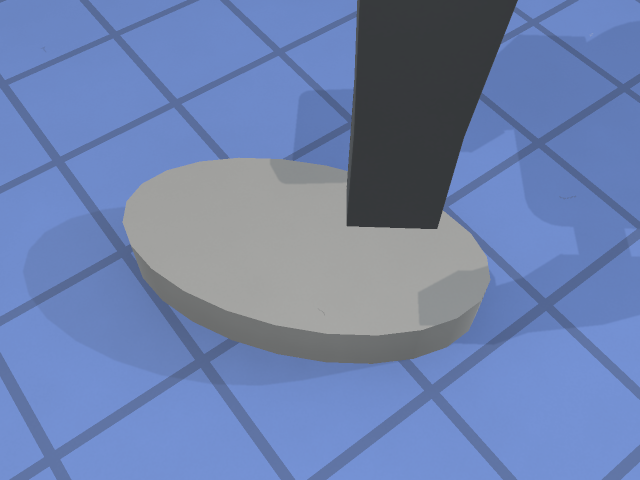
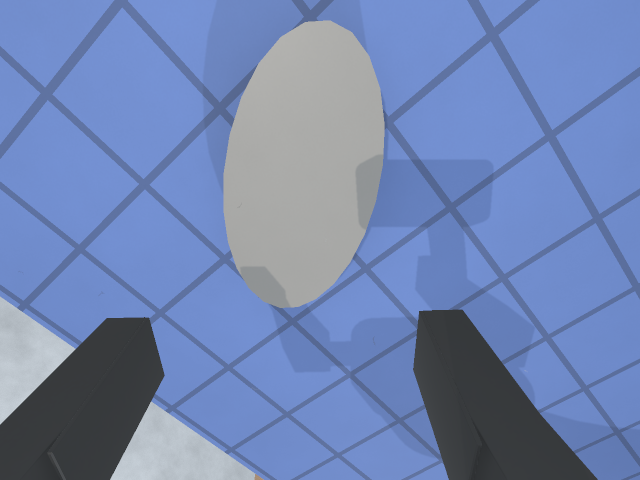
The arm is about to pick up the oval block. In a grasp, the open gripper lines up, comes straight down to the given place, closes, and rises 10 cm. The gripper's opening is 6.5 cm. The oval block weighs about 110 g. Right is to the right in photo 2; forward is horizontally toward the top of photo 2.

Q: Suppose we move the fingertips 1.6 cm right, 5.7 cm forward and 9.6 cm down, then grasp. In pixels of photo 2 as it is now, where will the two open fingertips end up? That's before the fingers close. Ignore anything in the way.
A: (262, 91) and (413, 87)

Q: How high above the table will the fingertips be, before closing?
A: -0.5 cm

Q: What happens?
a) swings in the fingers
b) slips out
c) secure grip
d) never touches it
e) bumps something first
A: e
